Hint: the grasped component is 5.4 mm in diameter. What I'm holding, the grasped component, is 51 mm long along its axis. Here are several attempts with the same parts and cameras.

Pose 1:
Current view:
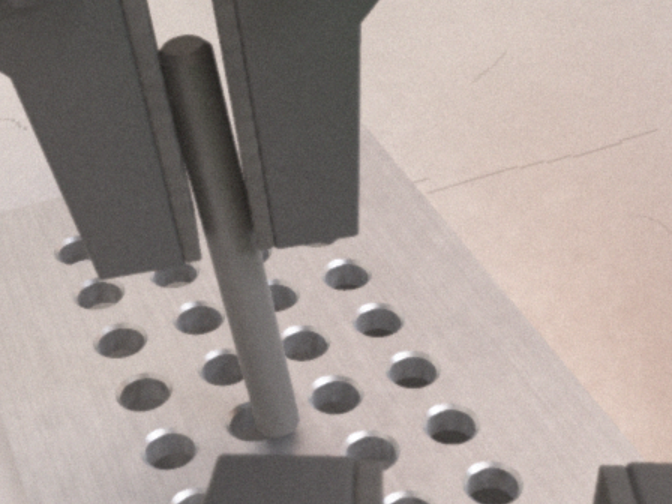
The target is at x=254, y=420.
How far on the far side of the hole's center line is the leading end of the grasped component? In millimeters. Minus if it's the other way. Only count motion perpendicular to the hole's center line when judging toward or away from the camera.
-1.7

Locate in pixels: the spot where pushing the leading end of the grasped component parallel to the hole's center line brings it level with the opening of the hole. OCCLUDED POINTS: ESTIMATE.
x=279, y=427

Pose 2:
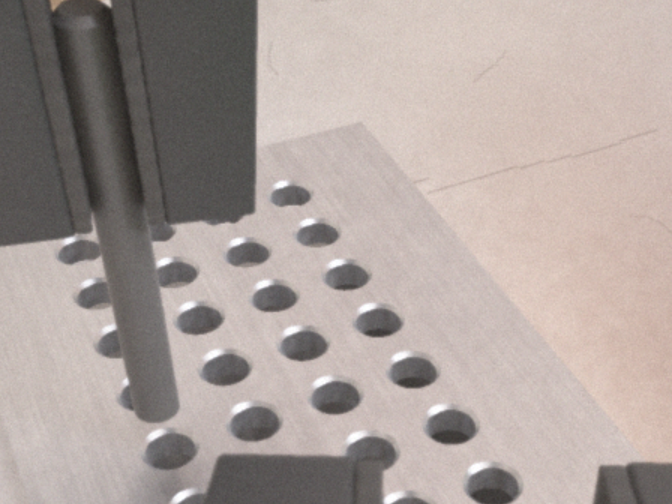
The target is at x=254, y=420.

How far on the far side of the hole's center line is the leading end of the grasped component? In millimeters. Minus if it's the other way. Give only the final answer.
-0.9

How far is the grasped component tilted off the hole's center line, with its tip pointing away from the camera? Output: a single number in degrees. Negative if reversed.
+1

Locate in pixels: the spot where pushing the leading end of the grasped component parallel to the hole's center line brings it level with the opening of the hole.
x=164, y=441

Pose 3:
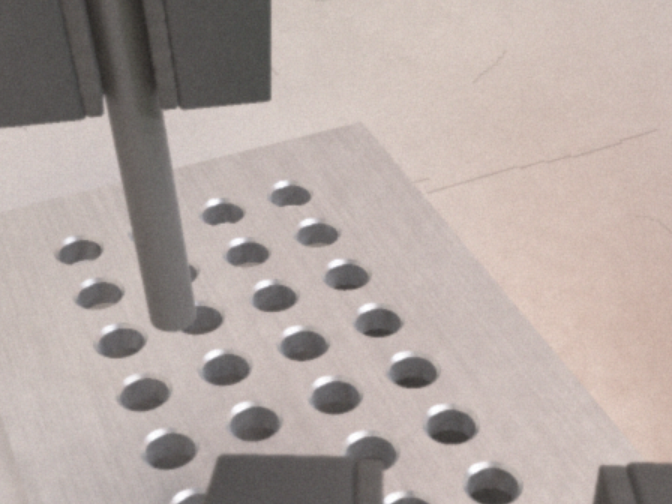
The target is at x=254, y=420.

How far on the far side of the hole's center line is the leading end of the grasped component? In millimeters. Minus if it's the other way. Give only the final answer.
+3.6

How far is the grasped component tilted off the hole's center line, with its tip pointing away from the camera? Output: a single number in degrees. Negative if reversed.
0

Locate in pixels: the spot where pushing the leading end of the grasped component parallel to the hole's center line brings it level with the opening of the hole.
x=190, y=410

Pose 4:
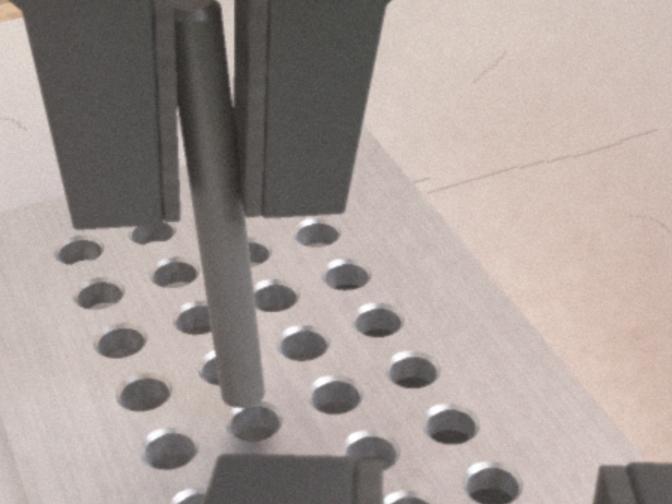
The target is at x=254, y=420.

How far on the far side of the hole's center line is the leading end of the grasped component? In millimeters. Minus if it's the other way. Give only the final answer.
+1.1

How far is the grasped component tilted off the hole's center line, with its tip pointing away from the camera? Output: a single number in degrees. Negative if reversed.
0

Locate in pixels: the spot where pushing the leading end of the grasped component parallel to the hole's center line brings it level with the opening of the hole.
x=246, y=415

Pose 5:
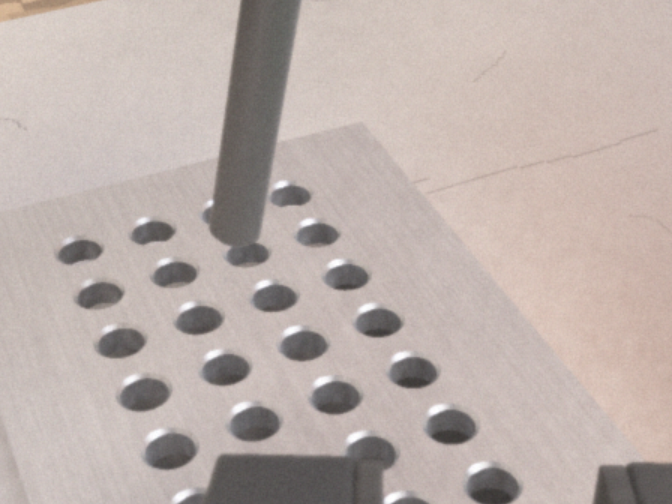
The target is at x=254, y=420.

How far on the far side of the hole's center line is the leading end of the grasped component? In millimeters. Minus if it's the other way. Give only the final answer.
-2.5

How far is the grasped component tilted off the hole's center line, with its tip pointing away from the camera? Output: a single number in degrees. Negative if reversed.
-1

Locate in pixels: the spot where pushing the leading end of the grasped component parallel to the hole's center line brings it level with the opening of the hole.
x=259, y=434

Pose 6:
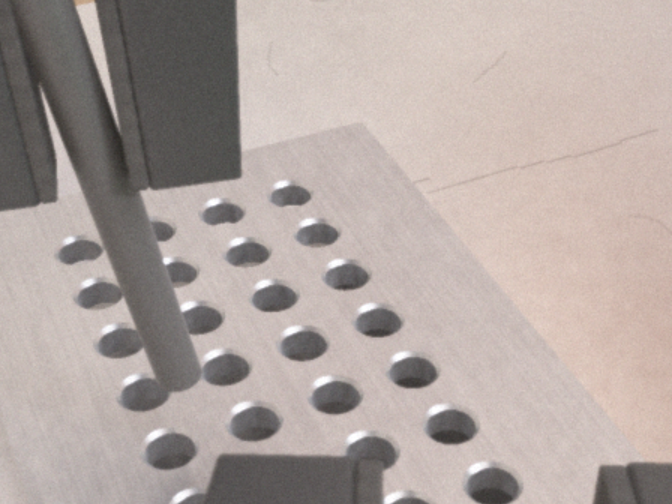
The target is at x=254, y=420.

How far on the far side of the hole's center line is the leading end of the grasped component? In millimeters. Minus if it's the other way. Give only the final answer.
-0.5

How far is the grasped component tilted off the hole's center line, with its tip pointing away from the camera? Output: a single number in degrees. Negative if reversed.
+2

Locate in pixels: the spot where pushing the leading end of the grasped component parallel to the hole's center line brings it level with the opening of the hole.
x=191, y=433

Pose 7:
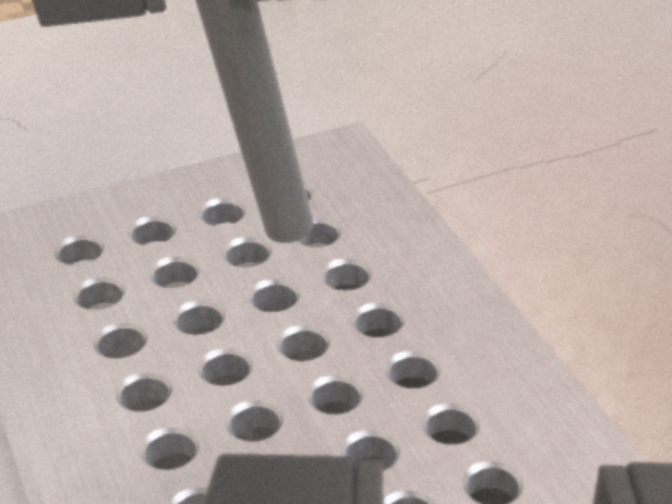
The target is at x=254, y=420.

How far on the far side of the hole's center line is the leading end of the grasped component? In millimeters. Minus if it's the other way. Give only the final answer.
+0.8

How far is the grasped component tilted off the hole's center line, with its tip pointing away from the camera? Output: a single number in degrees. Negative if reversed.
+5

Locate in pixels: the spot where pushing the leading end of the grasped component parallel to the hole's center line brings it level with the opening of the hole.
x=306, y=410

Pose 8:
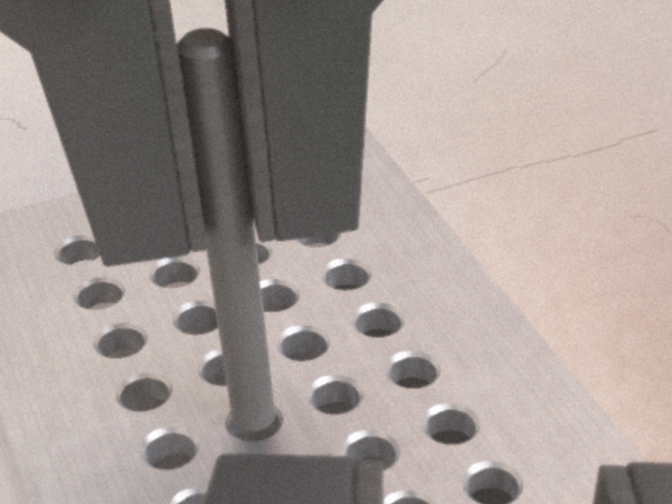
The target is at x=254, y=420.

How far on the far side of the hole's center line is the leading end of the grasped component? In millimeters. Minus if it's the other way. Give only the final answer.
0.0

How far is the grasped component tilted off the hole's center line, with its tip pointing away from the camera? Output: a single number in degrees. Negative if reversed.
0

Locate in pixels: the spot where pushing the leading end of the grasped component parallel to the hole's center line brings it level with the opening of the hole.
x=254, y=420
